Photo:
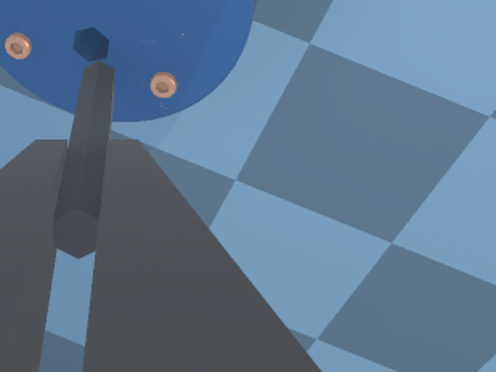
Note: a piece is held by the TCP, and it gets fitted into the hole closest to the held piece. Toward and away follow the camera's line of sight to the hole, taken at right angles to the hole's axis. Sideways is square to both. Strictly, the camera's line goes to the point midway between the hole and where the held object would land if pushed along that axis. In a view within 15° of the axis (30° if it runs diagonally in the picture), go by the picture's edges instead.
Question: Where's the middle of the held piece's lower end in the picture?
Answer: (99,77)
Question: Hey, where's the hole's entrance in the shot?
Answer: (91,44)
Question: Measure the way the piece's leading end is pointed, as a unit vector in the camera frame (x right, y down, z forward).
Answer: [0.00, -0.39, 0.92]
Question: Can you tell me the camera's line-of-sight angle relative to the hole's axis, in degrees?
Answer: 33 degrees
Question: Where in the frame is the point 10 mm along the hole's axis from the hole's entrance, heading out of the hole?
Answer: (77,69)
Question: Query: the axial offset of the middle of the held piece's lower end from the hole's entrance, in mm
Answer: 2.4 mm
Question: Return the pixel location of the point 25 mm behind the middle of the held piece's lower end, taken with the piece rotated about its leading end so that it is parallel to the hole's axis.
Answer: (64,146)
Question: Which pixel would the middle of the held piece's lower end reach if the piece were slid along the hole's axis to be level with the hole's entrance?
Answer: (102,71)
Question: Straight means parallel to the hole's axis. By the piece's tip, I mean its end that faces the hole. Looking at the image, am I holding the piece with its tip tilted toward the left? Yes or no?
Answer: Yes
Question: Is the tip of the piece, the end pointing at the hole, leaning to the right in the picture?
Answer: No
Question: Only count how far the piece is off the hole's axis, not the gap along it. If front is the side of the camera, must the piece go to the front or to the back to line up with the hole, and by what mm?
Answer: To the front, 4.5 mm.
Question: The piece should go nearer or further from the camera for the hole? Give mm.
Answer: Nearer, 4.5 mm.
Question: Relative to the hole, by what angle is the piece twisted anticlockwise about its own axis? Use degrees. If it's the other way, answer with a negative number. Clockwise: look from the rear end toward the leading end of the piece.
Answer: 11
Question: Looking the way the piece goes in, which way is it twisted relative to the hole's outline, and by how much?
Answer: Counterclockwise, 11°
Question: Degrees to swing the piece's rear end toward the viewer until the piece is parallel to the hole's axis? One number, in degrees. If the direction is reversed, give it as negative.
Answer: -19
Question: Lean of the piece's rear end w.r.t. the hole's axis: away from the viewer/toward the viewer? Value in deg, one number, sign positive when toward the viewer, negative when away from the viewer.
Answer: 19
